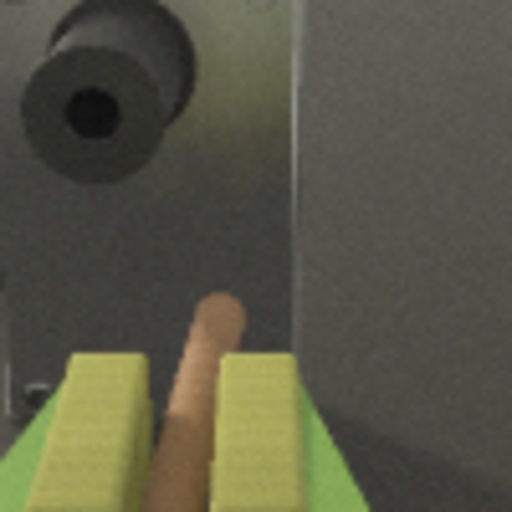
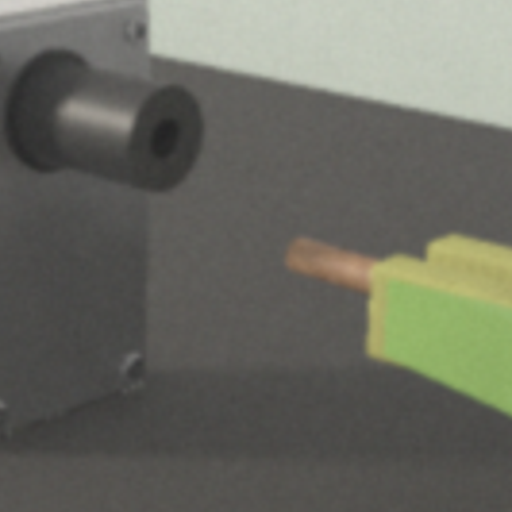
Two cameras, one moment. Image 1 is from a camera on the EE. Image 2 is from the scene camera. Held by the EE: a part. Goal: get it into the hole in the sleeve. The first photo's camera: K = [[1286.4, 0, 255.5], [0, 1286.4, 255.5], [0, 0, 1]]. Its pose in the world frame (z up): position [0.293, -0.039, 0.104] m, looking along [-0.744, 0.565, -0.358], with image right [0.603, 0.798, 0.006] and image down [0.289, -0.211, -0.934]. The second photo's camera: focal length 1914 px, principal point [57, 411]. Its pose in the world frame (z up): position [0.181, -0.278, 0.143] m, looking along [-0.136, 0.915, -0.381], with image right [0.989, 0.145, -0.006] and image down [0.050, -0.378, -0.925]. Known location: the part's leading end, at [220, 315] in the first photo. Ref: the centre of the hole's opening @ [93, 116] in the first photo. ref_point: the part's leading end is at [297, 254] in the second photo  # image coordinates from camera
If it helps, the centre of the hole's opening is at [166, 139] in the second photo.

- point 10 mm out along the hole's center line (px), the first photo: [80, 137]
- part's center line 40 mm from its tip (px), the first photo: [178, 486]
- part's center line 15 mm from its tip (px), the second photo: [362, 274]
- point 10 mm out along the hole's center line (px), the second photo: [209, 150]
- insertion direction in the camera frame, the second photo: [-0.68, -0.28, 0.68]
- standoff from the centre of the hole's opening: 1.58 cm
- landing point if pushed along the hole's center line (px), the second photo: [231, 235]
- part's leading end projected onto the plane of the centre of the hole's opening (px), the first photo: [226, 268]
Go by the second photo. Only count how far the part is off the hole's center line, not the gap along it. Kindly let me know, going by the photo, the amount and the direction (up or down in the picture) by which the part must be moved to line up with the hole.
Up, 13.2 mm
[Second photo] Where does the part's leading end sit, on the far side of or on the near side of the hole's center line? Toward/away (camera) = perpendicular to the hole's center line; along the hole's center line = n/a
far side
